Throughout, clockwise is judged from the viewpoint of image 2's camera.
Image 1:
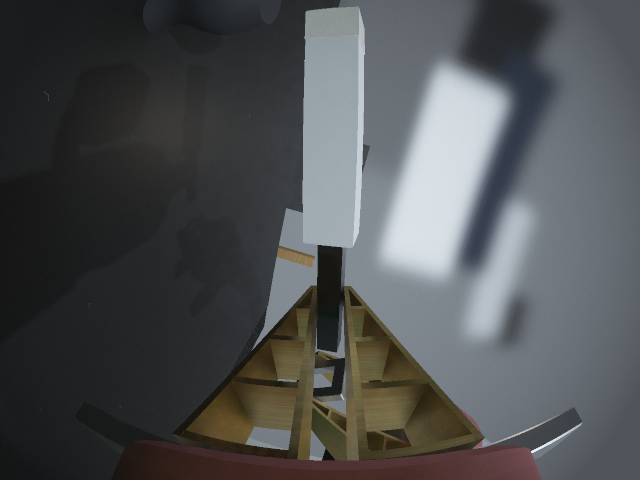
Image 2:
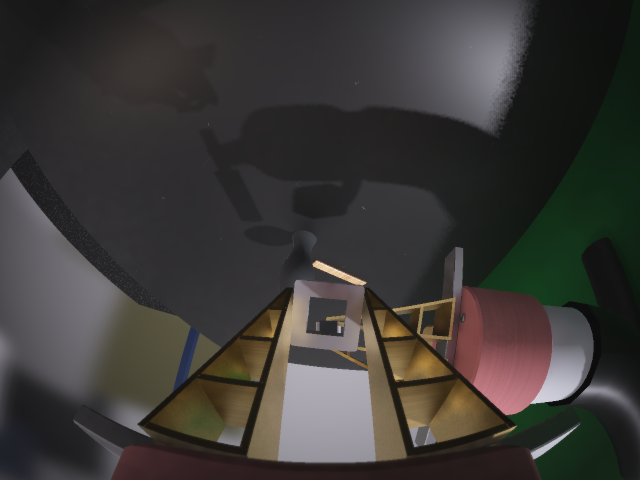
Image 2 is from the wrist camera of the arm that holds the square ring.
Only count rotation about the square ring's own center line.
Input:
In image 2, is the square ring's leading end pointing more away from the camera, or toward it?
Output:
Away

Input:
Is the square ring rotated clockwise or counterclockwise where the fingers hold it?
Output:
Clockwise

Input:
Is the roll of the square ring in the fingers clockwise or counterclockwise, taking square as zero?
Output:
Clockwise
